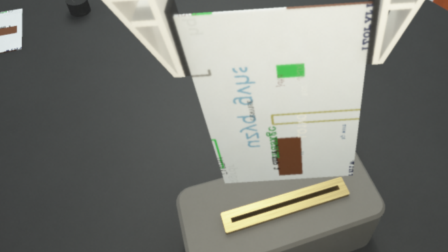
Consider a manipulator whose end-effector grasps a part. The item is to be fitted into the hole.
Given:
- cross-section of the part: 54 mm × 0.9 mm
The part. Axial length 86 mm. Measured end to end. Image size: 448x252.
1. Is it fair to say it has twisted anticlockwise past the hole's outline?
No
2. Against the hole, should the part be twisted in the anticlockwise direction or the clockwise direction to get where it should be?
anticlockwise
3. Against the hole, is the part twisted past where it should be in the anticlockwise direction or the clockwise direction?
clockwise
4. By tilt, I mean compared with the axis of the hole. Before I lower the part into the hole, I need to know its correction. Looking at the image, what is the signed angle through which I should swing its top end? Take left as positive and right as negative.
-7°
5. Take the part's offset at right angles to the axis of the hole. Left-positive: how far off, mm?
0.8 mm
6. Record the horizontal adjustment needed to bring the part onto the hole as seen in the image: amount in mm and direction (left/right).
0.8 mm right
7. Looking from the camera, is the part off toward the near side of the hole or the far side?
Near side
